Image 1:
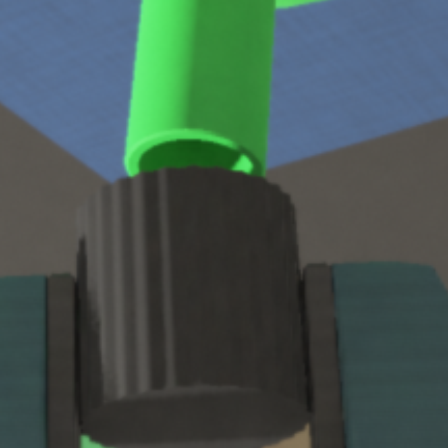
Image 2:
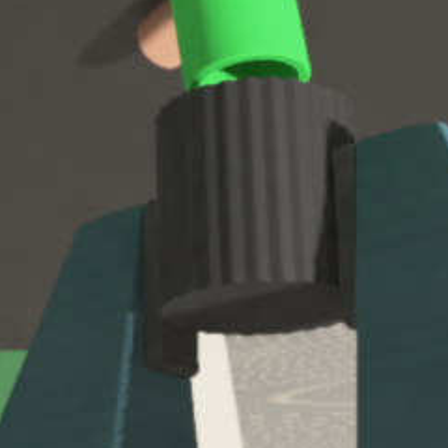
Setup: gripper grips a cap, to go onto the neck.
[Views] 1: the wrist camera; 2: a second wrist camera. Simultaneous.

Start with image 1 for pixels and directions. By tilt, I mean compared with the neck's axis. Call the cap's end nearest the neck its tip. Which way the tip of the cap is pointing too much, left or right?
It points too much to the left.
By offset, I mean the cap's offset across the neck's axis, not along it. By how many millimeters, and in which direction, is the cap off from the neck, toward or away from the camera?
0.9 mm away from the camera
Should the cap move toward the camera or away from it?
toward
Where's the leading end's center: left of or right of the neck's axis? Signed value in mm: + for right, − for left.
-0.4
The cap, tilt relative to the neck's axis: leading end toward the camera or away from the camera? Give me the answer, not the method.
Toward
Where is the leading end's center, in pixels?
(185, 217)
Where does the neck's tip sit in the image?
(195, 169)
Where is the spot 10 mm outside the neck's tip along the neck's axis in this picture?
(185, 283)
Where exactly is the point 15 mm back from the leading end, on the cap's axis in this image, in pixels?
(194, 400)
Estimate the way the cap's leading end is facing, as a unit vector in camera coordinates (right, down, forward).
[-0.04, -0.92, 0.40]
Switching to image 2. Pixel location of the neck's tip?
(248, 84)
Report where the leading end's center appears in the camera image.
(254, 119)
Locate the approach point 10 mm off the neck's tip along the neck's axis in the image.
(267, 189)
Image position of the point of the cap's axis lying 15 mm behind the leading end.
(262, 288)
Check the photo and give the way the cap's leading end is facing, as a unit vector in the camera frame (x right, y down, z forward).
[-0.04, -0.94, 0.35]
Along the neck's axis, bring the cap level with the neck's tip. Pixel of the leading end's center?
(247, 79)
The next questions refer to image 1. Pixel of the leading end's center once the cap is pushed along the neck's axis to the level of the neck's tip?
(189, 175)
